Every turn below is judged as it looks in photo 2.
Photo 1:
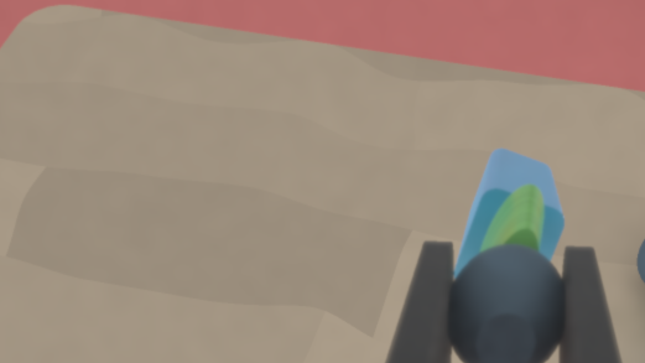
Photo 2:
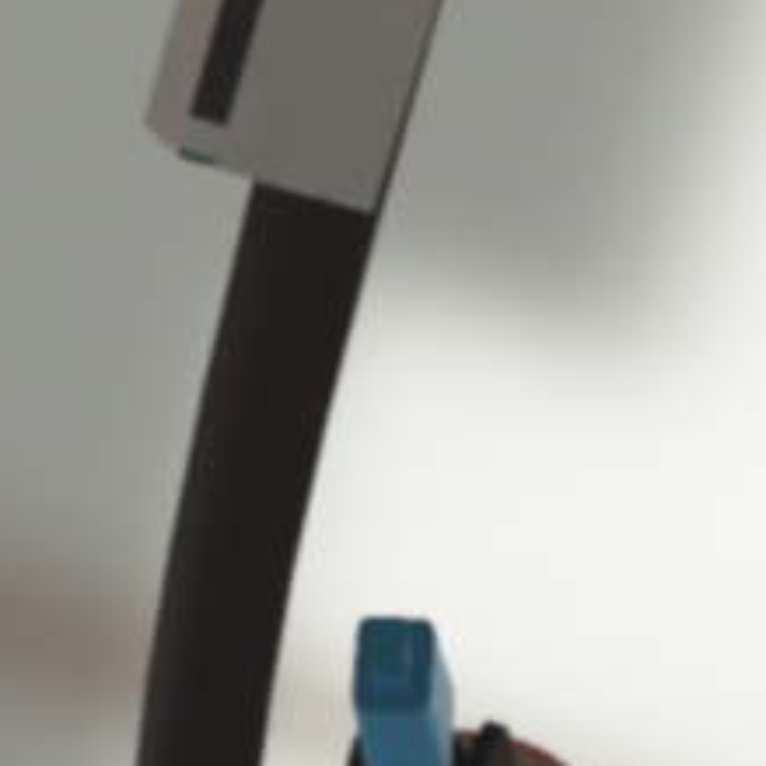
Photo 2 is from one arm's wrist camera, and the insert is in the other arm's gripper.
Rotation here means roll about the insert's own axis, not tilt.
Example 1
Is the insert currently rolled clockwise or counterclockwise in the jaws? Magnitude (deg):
Counterclockwise, 18°
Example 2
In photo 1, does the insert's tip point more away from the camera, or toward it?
Away
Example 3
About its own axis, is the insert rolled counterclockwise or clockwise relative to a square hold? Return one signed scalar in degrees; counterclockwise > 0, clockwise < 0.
18
